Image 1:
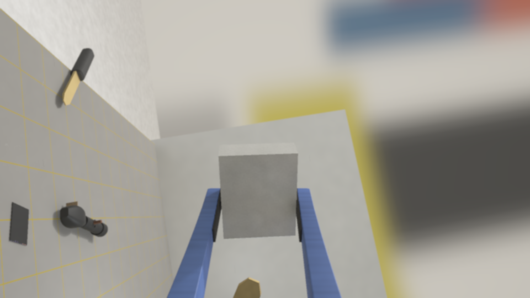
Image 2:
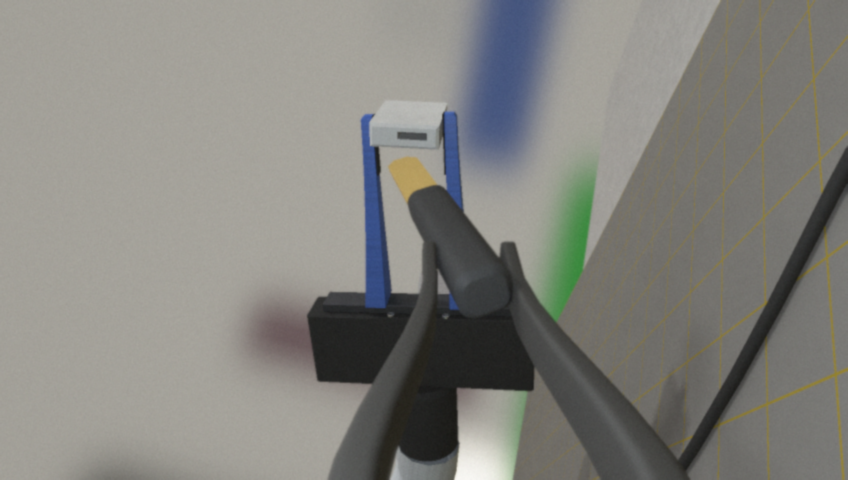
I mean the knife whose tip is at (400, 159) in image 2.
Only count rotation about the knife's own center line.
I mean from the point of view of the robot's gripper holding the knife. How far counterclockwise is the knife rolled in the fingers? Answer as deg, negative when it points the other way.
15

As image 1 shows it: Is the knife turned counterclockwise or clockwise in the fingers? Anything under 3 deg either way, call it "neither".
clockwise

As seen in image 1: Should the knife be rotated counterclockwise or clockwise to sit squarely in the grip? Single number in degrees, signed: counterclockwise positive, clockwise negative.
15
